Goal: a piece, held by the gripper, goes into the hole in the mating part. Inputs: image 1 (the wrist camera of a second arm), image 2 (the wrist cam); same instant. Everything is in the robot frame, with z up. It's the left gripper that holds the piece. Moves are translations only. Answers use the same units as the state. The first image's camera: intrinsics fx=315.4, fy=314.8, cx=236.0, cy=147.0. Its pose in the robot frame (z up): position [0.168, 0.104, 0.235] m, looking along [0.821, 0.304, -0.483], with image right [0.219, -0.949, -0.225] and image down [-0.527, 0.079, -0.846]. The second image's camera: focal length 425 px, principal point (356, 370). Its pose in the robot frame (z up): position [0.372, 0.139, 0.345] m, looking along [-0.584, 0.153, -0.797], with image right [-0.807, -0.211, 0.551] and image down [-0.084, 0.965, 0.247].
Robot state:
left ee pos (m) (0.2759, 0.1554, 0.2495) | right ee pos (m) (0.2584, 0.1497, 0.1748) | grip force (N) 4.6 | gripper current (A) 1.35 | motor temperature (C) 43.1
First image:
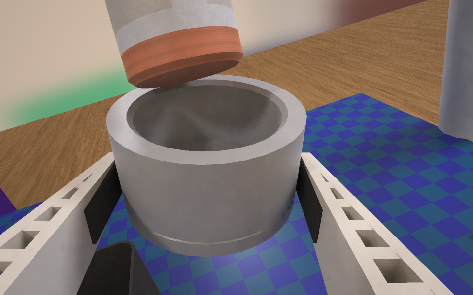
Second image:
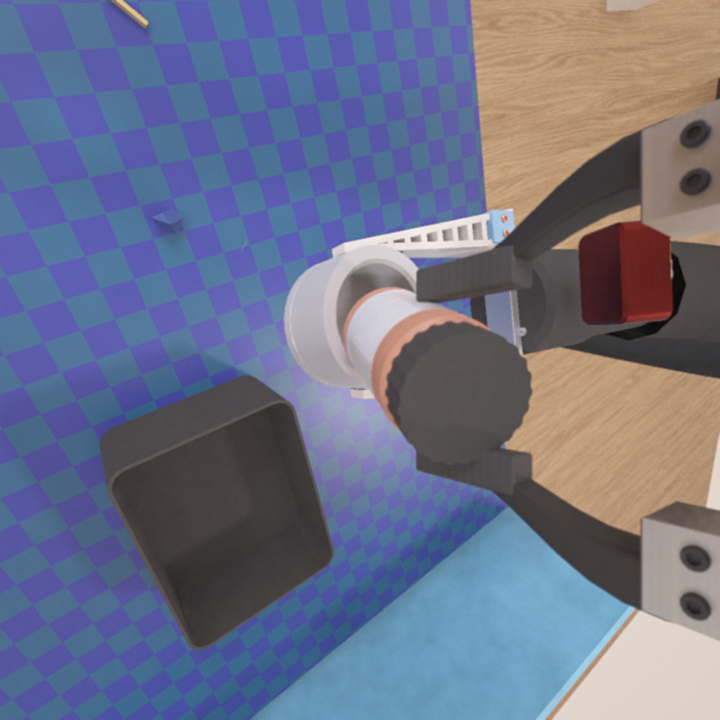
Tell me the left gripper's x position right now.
0.2759

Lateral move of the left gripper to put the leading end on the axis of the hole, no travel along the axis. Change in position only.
(-0.0048, -0.0077, -0.0020)
